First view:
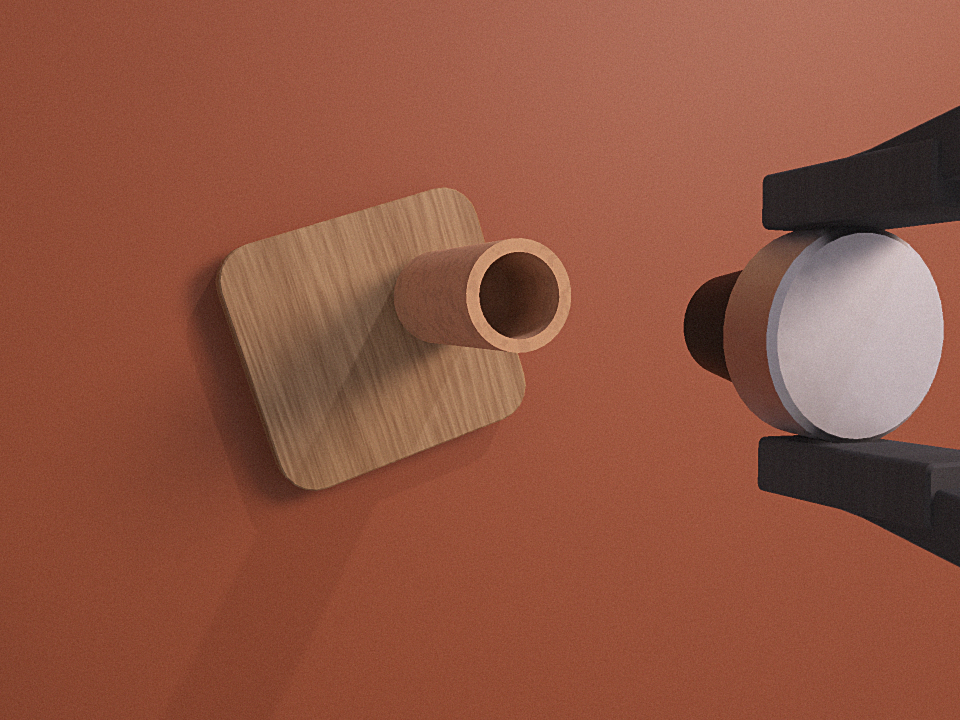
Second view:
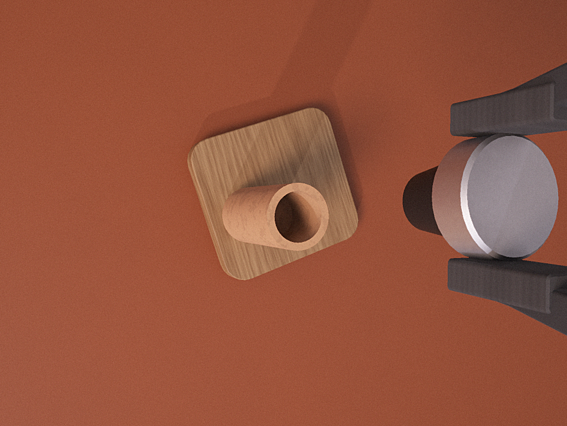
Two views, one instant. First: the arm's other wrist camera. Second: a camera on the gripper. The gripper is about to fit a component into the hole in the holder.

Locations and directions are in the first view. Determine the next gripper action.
Move the component 5.7 mm toward the top of the picture. Then slide it straight in.
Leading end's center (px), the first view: (726,325)
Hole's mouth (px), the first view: (519,295)
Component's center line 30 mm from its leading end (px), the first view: (850,335)
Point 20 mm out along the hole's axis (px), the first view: (554,294)
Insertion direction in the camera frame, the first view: [-0.36, -0.05, 0.93]
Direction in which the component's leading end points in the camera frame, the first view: [-0.35, -0.08, 0.94]
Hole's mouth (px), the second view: (298,216)
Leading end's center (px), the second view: (426,201)
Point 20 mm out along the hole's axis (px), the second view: (319,217)
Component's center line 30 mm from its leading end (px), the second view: (506,196)
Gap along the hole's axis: 88.1 mm
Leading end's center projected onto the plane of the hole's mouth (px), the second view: (299,203)
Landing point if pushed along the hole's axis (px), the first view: (518,318)
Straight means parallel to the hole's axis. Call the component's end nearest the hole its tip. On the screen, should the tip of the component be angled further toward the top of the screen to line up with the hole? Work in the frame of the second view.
Yes
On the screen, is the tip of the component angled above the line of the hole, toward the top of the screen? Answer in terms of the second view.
No
